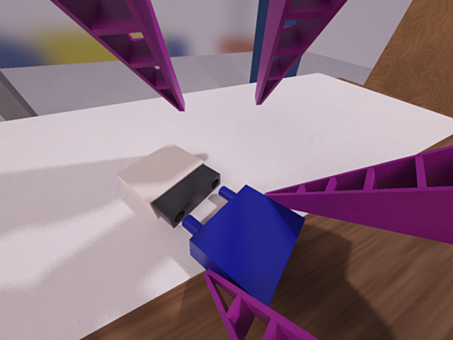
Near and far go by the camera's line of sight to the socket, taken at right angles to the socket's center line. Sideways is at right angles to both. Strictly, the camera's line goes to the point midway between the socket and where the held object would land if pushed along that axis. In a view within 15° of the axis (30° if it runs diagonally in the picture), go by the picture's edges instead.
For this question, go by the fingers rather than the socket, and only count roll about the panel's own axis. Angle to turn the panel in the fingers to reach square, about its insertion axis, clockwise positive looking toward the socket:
-9°
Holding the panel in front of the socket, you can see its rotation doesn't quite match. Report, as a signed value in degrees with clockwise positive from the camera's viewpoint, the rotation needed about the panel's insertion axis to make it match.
-8 degrees
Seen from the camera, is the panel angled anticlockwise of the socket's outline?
No
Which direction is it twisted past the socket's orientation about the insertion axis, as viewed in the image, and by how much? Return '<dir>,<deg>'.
clockwise,8
